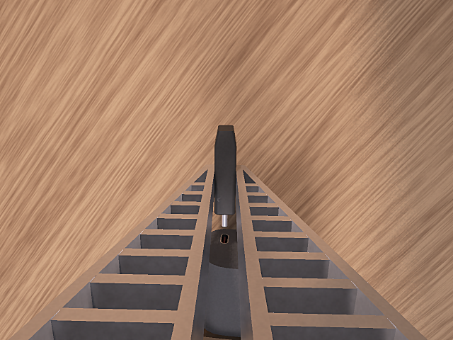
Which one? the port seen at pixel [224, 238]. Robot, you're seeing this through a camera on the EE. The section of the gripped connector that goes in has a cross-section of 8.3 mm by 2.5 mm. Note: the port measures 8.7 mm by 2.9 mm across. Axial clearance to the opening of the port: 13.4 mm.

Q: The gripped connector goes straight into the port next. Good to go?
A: Not yet. Tilt the gripped connector's rear end 4° right and 3° to the far side, pivoting on its tip. Turn it 3° clockwise, as seen from its rear end. Move the gripped connector 1 mm right and 12 mm to the far side. Then slide it straight in.
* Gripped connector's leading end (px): (224, 222)
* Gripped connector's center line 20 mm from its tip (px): (225, 178)
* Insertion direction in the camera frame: [-0.07, 0.96, 0.27]
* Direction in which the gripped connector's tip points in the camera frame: [-0.01, 0.94, 0.33]
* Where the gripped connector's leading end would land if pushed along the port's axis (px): (222, 251)
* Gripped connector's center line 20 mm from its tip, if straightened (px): (228, 177)
